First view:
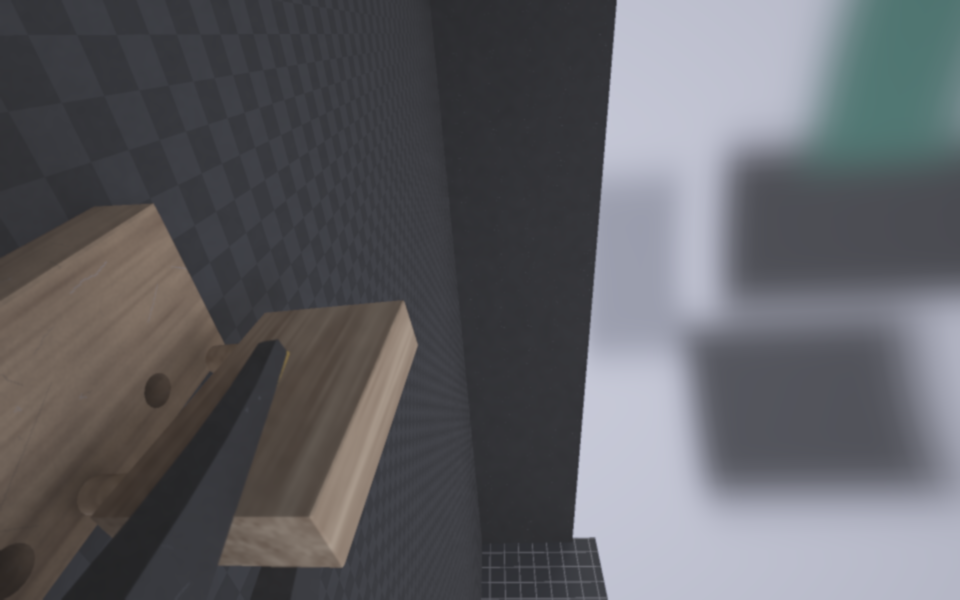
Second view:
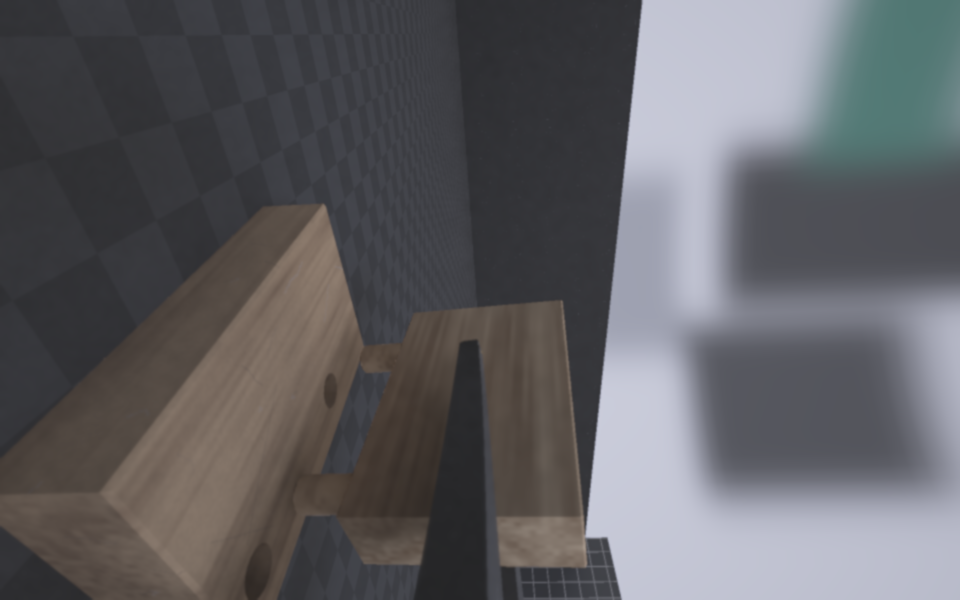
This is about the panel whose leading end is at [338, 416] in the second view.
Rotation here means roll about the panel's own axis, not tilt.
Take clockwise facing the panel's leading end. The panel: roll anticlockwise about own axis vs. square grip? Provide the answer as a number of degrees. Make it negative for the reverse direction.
11

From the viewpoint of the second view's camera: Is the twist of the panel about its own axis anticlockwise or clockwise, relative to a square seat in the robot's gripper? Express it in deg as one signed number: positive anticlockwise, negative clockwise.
-11

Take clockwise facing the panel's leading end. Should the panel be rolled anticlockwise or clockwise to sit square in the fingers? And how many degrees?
Clockwise, 11°

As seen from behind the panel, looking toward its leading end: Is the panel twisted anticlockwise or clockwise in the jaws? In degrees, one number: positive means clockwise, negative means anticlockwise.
11
